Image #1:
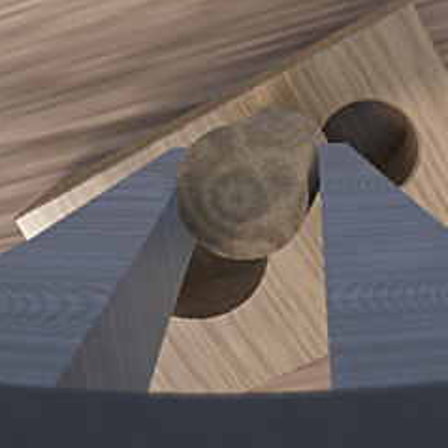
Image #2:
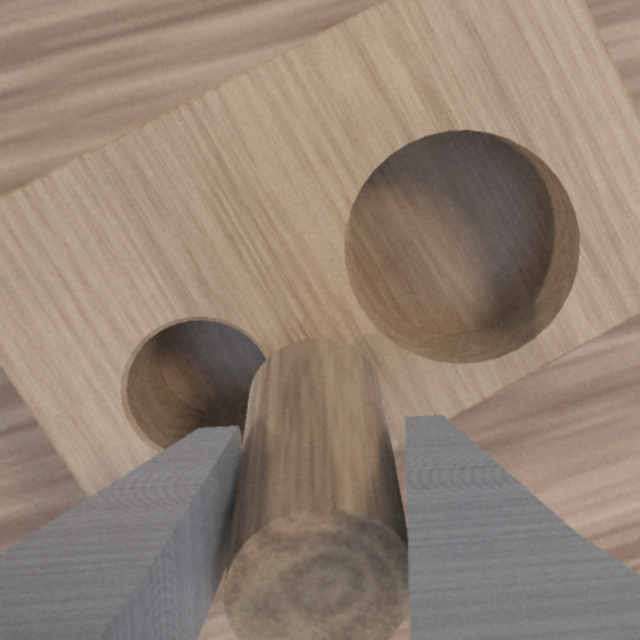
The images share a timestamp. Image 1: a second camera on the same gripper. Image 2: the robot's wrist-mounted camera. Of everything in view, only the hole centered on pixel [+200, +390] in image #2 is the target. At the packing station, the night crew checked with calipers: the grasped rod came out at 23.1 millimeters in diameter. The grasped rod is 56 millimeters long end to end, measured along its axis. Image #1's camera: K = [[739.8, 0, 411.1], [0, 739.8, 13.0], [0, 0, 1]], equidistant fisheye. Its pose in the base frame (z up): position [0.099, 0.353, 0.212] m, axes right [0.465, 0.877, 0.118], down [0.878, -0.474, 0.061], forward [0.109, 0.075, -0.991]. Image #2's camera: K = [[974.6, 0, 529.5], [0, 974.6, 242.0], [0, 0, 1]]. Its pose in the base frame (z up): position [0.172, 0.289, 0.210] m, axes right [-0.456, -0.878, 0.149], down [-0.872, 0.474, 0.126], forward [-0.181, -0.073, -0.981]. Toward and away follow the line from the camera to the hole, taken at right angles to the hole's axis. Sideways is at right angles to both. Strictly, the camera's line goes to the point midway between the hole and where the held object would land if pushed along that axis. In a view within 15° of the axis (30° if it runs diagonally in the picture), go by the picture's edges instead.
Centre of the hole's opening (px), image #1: [368, 150]
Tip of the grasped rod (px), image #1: [282, 156]
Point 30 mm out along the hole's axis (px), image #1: [376, 184]
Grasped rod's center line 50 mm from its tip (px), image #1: [246, 187]
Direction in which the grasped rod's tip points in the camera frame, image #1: [-0.04, 0.08, 1.00]
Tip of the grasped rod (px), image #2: [316, 399]
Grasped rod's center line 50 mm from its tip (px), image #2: [320, 561]
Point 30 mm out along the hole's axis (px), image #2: [163, 445]
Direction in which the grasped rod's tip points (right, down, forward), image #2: [-0.22, -0.27, 0.94]
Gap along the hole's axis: 7 mm
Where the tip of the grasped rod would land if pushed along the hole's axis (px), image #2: [318, 389]
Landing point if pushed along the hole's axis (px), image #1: [284, 150]
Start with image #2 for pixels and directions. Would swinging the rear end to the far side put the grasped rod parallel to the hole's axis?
No
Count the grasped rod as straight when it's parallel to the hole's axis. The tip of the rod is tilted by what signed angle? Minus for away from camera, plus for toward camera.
+6°
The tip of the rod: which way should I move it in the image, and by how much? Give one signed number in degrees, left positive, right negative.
-7°
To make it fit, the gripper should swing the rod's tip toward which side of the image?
Right
